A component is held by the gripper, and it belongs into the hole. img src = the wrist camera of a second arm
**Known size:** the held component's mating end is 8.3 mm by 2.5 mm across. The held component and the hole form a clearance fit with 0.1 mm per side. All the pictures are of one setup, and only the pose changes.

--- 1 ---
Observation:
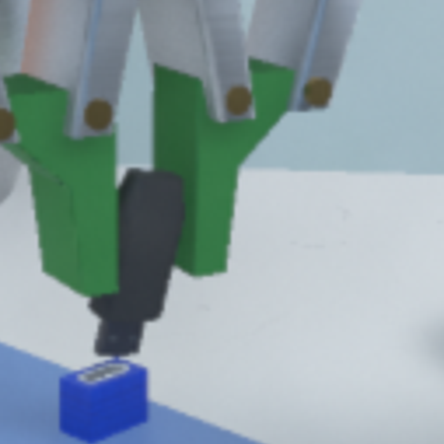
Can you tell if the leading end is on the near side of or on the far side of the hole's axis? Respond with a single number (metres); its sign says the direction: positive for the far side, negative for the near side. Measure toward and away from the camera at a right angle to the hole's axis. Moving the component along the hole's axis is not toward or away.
+0.0009
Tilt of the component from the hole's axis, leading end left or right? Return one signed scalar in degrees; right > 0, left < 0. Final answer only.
-12
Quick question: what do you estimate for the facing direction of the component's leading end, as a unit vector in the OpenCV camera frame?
[-0.23, 0.87, 0.43]
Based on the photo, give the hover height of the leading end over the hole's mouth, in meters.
0.0030 m

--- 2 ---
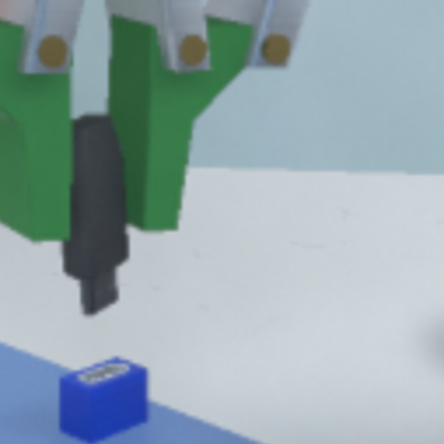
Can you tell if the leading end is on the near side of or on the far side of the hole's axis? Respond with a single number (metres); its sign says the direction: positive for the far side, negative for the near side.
+0.0022
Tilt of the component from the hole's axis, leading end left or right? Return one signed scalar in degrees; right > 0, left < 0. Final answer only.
+4
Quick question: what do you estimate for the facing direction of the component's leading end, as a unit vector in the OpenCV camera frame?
[0.03, 0.87, 0.49]
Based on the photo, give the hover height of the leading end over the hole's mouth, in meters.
0.0104 m

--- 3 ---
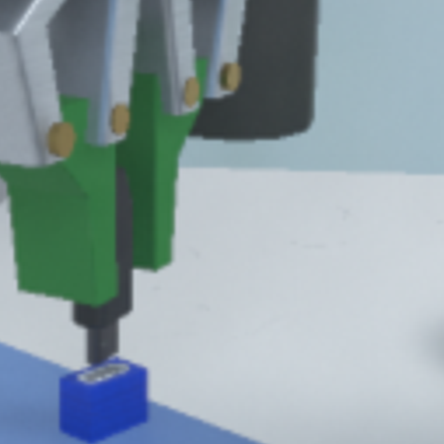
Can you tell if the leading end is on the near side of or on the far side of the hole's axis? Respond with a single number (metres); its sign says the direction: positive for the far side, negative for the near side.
0.0000
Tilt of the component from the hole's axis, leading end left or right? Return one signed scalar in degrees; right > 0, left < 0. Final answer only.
0
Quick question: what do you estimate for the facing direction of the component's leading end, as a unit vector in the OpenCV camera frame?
[-0.03, 0.90, 0.43]
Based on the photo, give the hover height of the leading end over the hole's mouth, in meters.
0.0026 m

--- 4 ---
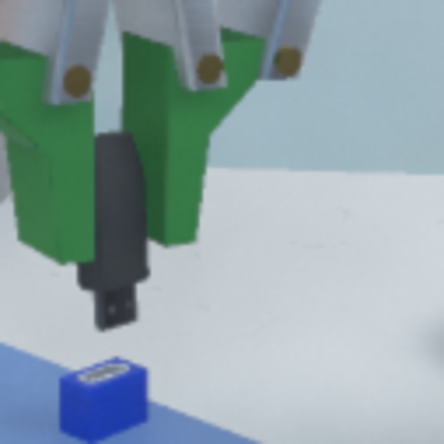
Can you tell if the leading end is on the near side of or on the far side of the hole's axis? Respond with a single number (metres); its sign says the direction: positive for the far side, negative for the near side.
+0.0021
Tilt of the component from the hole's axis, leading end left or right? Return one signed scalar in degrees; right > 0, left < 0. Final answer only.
+3
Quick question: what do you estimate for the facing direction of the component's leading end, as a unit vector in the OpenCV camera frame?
[0.04, 0.92, 0.38]
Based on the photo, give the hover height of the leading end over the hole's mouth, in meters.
0.0074 m

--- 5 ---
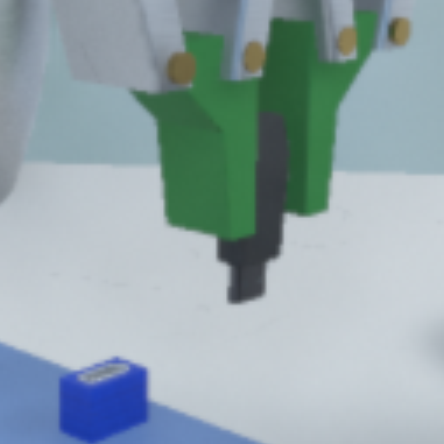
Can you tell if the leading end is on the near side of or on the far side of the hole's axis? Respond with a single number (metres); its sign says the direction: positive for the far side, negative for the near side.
+0.0109
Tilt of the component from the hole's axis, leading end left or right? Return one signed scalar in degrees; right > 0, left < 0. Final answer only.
-2
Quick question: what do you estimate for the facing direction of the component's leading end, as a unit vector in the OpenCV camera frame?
[-0.06, 0.91, 0.40]
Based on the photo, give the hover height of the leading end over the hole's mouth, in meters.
0.0092 m

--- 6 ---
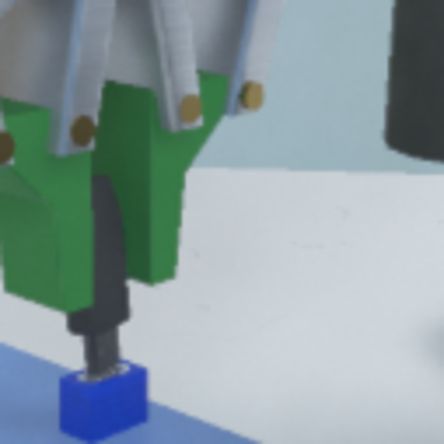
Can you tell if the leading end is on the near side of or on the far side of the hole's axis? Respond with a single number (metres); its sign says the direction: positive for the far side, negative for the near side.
0.0000
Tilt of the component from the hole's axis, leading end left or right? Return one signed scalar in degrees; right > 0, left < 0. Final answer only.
+5
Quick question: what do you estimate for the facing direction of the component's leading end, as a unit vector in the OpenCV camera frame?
[0.06, 0.93, 0.36]
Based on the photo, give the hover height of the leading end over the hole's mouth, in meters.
0.0009 m
